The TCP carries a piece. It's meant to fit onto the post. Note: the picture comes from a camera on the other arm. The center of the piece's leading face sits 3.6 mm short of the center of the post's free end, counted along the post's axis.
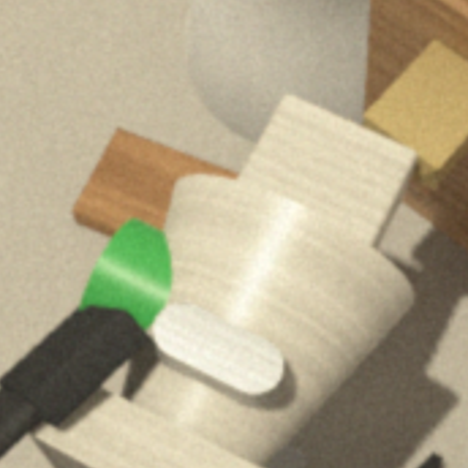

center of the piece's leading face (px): (347, 142)
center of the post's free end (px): (392, 159)
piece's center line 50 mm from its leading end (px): (222, 375)
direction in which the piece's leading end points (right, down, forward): [0.45, -0.73, 0.52]
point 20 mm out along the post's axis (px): (322, 234)
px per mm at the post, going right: 5.3
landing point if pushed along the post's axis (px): (359, 129)
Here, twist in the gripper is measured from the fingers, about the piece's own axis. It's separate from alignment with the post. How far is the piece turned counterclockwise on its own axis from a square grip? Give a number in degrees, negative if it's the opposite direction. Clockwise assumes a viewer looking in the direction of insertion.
+30
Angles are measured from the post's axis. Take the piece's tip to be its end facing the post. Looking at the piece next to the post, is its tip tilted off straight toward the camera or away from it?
Its tip is tilted off away from the camera.
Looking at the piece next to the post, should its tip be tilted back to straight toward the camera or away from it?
Its tip should be tilted back toward the camera.
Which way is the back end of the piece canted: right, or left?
It's canted right.
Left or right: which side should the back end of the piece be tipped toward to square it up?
Left
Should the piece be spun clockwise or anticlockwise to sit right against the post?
anticlockwise
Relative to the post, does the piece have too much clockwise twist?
Yes.
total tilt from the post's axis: 15°
